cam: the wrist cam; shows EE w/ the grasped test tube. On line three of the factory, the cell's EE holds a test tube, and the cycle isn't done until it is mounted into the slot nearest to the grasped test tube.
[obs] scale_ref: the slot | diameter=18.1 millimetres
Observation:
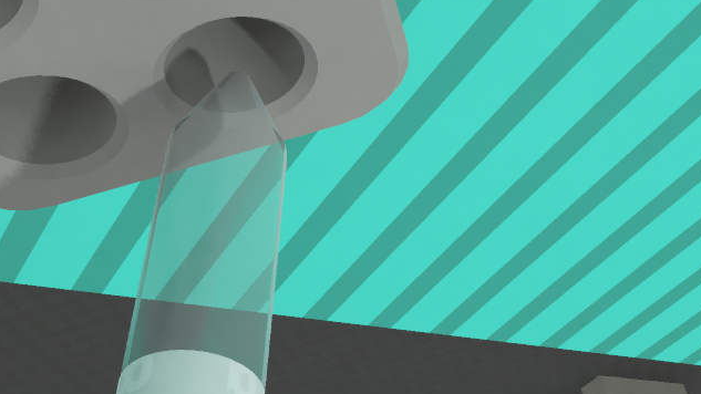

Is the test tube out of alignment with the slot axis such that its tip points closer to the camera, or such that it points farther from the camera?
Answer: farther

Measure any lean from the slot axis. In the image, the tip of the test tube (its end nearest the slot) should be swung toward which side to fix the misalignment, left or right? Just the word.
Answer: left
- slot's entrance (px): [236, 75]
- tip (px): [238, 82]
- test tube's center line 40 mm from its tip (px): [200, 337]
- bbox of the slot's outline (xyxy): [164, 25, 305, 121]
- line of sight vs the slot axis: 48 degrees
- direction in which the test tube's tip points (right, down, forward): [0.00, -0.74, 0.67]
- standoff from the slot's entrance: 0.6 mm
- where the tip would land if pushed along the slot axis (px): [237, 78]
